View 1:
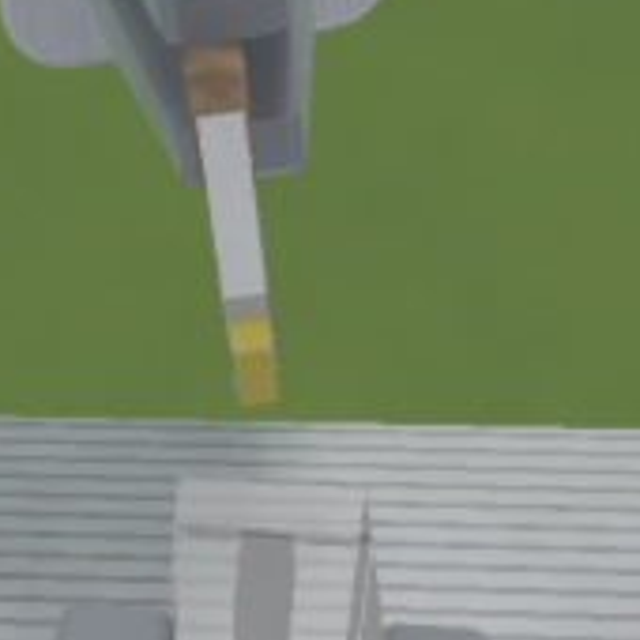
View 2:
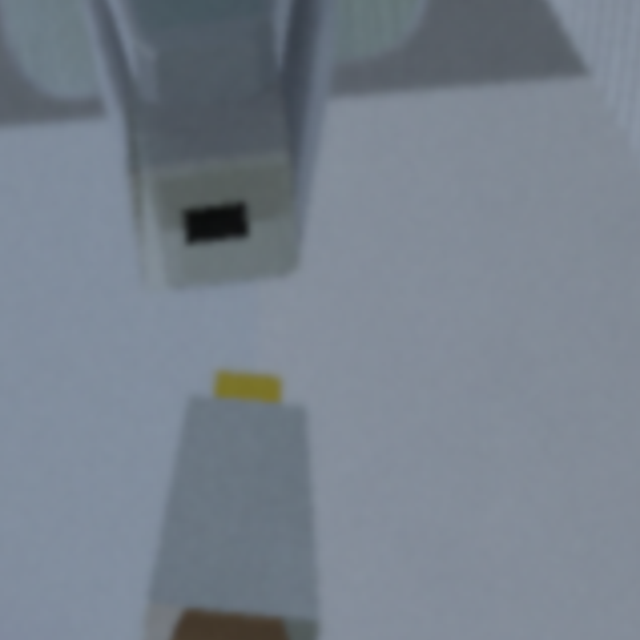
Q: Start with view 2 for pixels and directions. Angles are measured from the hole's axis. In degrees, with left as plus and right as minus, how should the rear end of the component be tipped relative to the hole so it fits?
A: -4°

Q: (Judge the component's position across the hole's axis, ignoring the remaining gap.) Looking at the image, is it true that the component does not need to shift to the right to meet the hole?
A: Yes

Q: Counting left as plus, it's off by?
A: -1 mm

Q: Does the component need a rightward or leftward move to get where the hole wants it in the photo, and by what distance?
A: Leftward, 1 mm

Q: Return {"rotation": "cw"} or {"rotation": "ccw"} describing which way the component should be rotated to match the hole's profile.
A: {"rotation": "ccw"}

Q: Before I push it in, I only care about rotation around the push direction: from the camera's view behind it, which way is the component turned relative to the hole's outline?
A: Clockwise

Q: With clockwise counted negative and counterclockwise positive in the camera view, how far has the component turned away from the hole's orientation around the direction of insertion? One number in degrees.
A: -12°

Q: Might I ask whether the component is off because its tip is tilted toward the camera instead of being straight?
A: No
